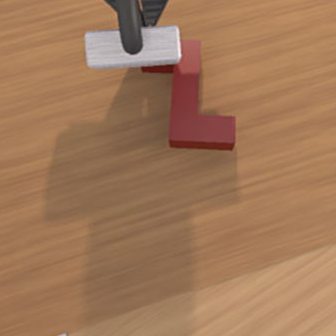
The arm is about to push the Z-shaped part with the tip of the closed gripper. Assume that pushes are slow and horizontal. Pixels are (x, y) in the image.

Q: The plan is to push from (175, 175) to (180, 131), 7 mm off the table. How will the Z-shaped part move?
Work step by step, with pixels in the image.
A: In the image, it goes mostly up.
The center of mass is at (185, 93).
The push's line passes through the center of mass.
Pushing up, through the center of mass, slides it with almost no turn.
Answer: It slides along with almost no turn.
